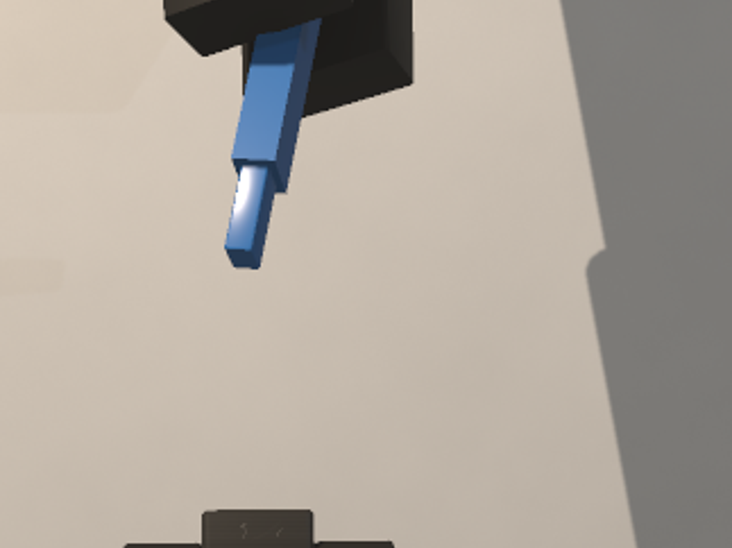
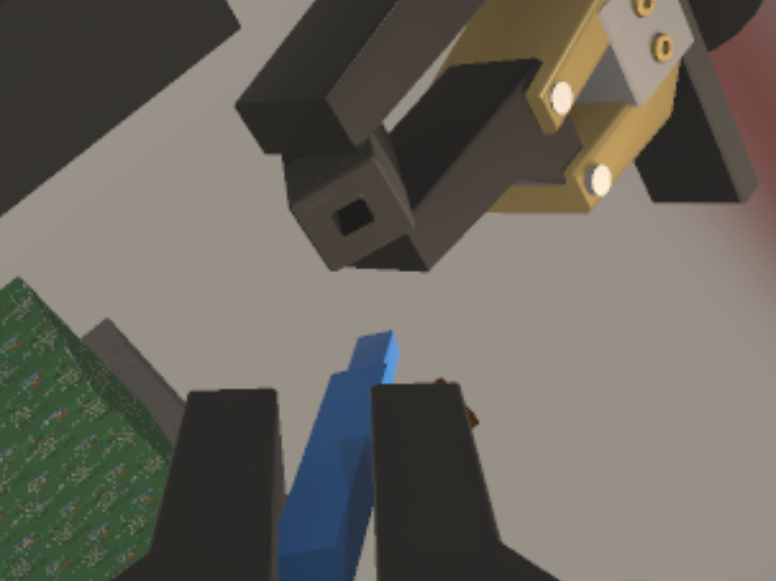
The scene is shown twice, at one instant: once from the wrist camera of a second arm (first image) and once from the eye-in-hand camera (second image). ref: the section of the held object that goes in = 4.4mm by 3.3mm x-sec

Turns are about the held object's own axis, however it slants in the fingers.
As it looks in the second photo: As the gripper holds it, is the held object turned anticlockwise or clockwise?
Anticlockwise
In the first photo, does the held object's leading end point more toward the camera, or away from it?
Toward
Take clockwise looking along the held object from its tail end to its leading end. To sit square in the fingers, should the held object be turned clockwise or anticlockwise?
Clockwise
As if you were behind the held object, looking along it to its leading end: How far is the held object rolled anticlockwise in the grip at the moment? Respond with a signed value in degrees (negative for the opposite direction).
15
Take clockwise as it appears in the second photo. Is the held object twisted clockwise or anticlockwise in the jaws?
Anticlockwise
